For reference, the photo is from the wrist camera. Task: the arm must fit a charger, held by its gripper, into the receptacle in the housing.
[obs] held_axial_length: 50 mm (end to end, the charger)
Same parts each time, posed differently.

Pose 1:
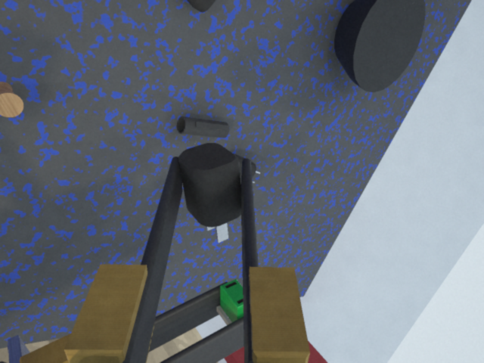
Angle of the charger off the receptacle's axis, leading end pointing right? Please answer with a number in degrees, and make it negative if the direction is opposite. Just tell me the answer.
6
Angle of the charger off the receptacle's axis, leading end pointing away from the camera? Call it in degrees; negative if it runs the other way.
-1
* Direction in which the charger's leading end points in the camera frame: [0.06, 0.85, 0.52]

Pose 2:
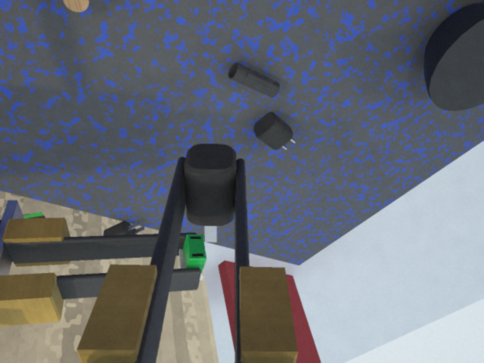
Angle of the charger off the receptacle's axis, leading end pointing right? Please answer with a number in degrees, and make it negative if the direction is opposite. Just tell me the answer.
15
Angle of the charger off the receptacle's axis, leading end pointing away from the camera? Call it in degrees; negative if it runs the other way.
-11
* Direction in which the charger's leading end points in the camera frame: [-0.04, 0.85, 0.53]

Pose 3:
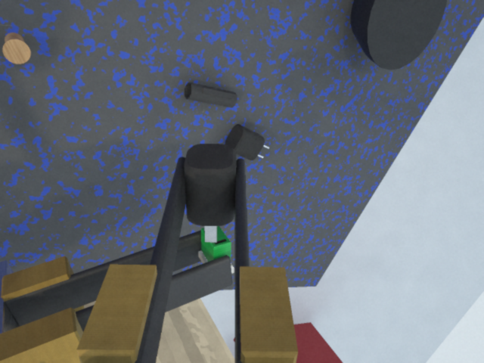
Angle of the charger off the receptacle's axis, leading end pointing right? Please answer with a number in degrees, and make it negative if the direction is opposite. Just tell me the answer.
0
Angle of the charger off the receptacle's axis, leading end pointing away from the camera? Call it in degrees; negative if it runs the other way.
0
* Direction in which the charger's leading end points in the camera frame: [-0.04, 0.85, 0.52]

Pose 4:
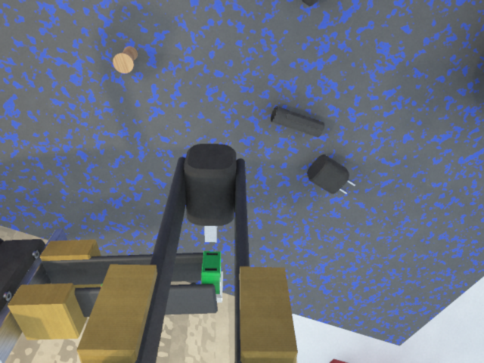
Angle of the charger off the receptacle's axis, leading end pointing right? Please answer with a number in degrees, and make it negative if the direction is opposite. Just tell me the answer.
0
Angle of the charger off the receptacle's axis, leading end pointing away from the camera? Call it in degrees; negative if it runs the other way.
0
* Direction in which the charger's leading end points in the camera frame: [-0.04, 0.85, 0.53]

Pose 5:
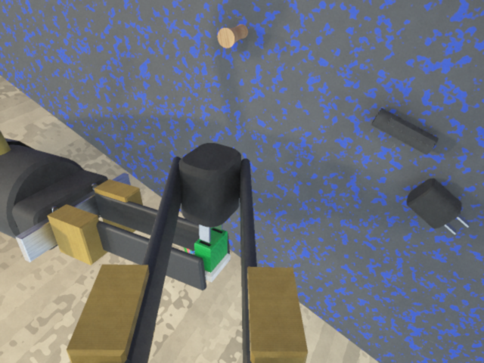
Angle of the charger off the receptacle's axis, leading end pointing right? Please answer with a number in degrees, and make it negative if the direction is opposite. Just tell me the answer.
0
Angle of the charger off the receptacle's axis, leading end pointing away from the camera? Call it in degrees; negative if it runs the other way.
0
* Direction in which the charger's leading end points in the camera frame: [-0.04, 0.85, 0.53]

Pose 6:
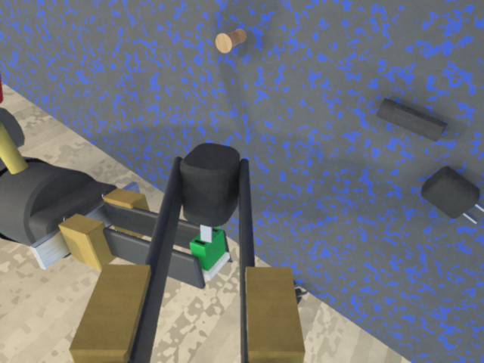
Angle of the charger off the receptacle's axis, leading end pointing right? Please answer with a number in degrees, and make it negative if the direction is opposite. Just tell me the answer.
-6
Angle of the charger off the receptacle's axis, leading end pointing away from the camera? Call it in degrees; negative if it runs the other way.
2
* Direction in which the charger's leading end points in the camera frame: [-0.04, 0.85, 0.53]

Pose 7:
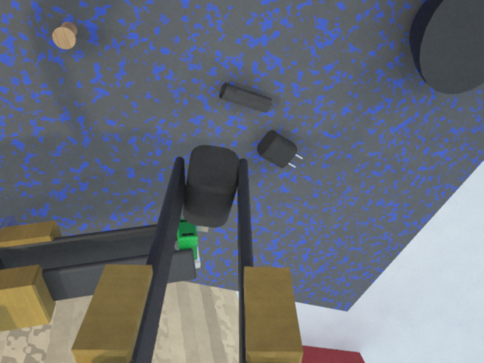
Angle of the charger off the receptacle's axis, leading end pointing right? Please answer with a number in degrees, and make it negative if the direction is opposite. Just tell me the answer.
-5
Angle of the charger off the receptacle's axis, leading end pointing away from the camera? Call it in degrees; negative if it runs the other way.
20
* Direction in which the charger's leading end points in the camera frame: [-0.19, 0.62, 0.76]

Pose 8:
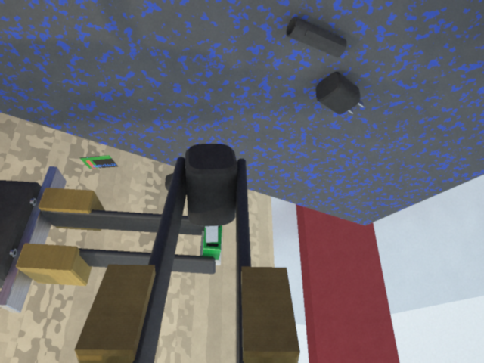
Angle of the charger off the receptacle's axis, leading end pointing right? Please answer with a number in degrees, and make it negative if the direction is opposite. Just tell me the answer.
8
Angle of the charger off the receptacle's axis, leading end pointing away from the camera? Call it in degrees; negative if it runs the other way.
-26
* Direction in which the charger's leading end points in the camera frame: [-0.04, 0.85, 0.53]
